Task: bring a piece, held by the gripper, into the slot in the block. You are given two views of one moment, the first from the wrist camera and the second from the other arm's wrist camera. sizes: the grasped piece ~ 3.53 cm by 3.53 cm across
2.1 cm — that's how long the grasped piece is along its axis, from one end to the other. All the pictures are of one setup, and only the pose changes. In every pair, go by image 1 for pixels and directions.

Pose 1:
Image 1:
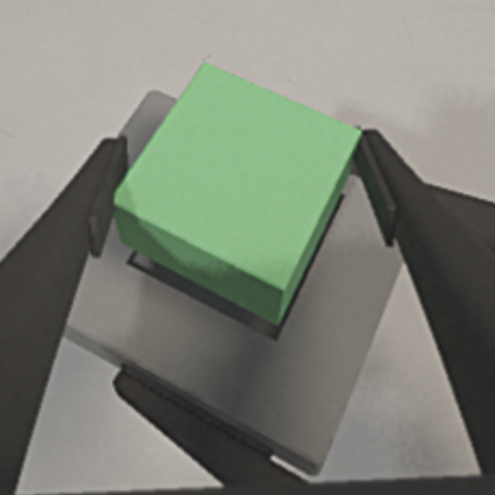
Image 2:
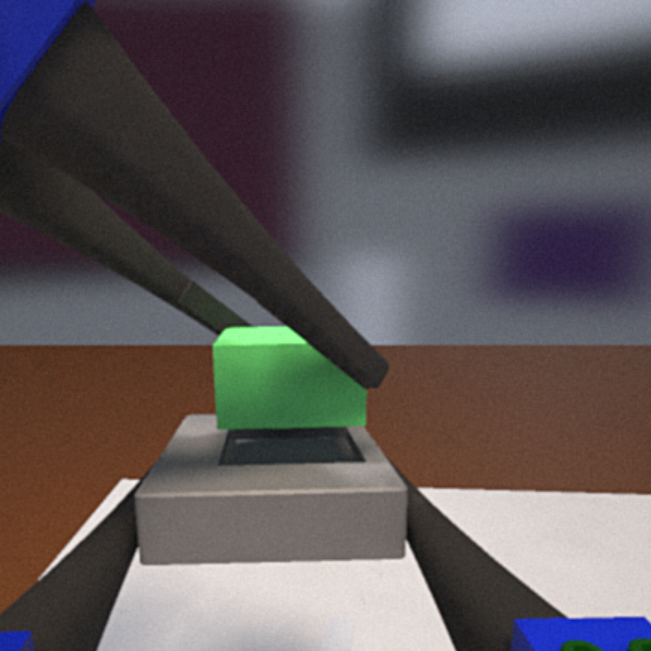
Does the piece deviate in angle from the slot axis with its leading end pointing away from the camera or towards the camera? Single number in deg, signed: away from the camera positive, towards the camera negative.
1.1
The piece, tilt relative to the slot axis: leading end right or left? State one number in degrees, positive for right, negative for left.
-1.7
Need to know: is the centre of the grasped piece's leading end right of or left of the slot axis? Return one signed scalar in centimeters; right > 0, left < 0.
0.0
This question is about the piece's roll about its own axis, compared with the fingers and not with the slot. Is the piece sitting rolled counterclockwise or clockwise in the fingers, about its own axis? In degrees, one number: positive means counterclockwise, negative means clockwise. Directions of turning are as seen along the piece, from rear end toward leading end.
-29.1
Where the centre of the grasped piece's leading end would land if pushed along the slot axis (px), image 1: (239, 228)

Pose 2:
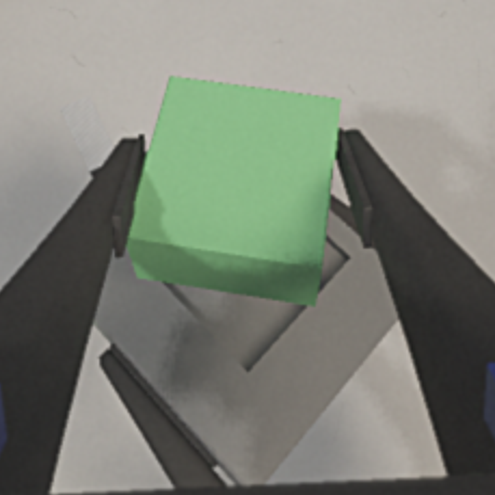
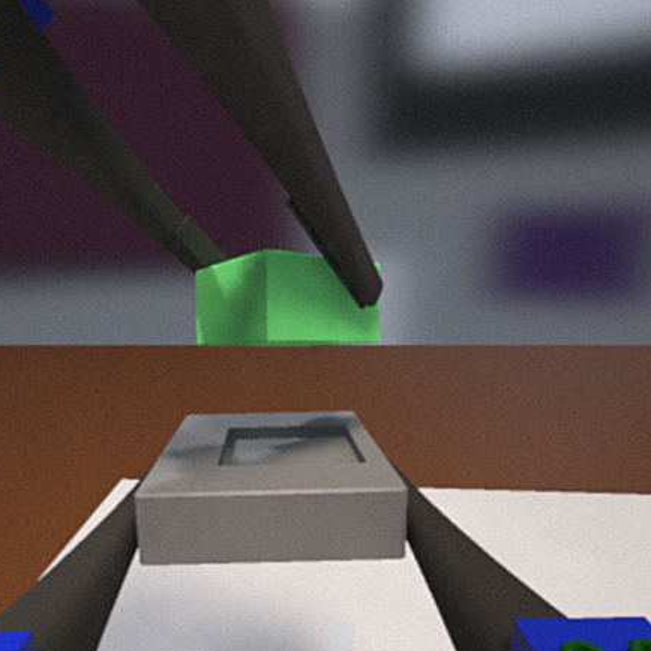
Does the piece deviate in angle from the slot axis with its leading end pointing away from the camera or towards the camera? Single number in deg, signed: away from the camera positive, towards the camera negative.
-4.4
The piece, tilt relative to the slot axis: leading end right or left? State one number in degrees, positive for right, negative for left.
5.3
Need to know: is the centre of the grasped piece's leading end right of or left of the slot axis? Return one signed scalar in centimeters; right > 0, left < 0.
-0.3
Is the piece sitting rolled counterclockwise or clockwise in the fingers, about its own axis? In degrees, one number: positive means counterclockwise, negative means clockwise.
-11.5
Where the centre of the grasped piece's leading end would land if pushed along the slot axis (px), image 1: (234, 249)

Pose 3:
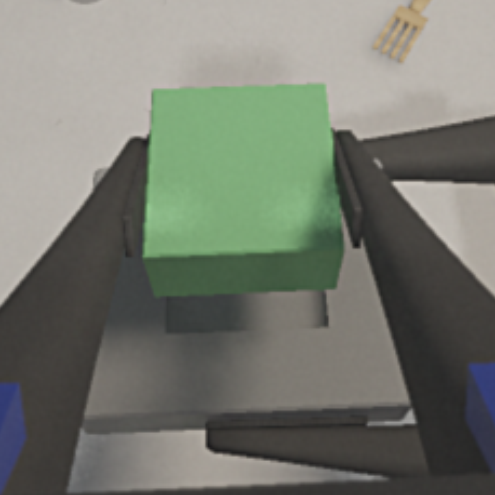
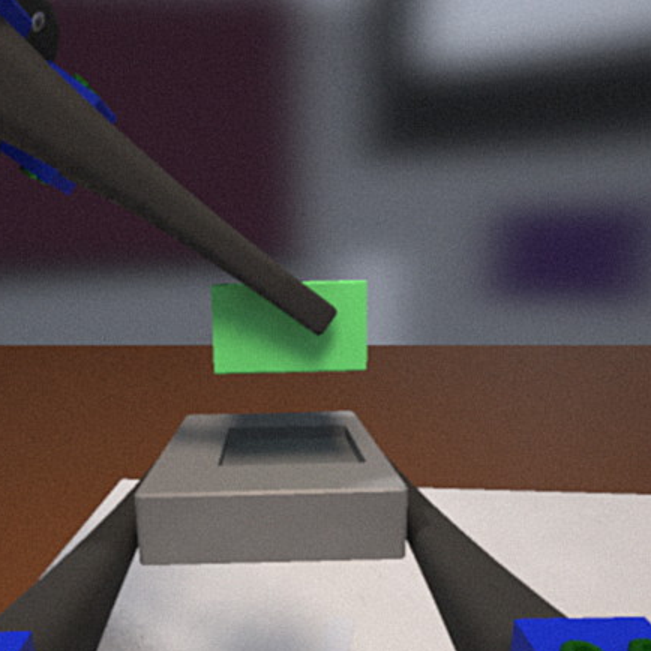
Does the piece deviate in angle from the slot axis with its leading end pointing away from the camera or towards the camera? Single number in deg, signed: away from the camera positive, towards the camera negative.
0.0
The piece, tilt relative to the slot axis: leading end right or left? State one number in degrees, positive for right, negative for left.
0.0
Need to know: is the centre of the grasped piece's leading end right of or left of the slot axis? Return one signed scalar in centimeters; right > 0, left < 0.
0.0
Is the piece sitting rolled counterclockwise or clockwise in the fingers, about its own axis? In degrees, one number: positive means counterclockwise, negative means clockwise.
0.0
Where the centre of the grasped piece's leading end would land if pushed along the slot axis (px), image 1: (244, 251)

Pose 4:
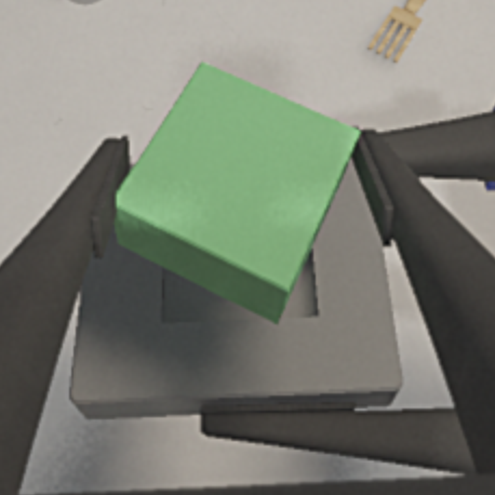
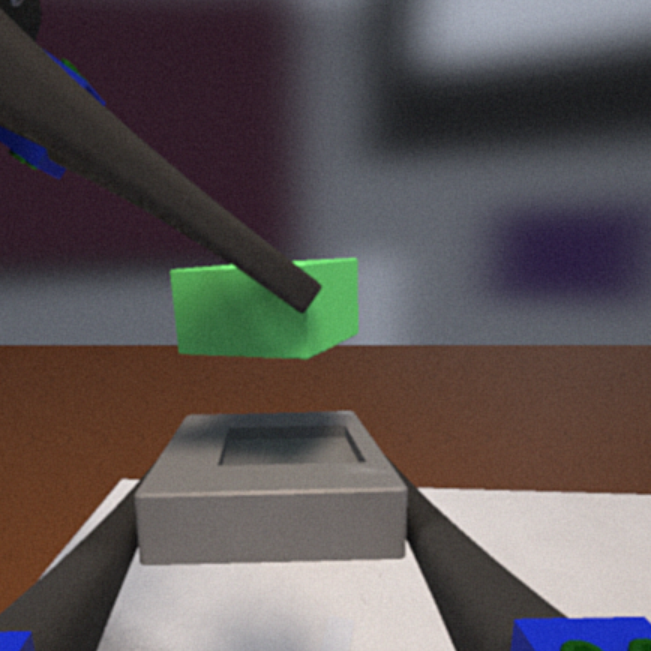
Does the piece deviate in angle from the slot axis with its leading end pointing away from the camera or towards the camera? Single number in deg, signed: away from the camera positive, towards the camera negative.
2.1
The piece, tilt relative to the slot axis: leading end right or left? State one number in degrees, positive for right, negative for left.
-3.8
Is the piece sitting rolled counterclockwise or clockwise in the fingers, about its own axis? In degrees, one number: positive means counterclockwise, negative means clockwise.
-27.7
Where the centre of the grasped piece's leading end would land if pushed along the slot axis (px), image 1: (238, 259)
